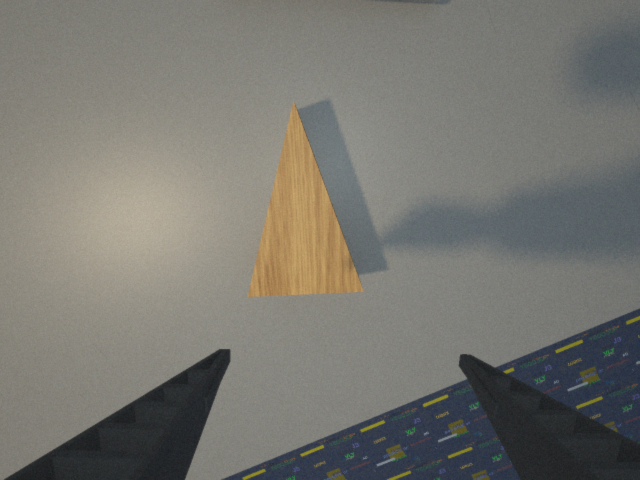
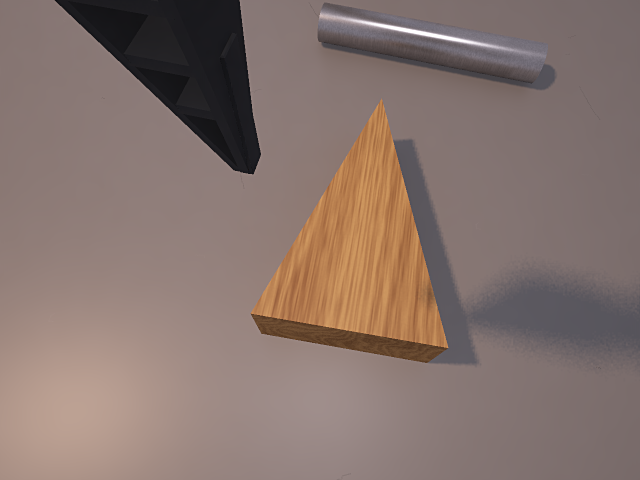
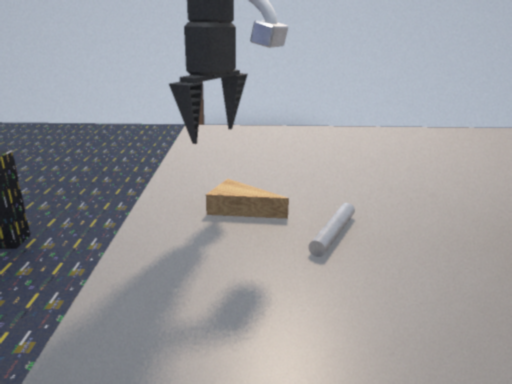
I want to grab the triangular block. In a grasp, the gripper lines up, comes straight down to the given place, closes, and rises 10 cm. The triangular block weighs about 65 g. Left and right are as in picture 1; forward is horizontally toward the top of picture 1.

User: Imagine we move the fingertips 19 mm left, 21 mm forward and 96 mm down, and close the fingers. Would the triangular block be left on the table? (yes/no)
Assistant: no
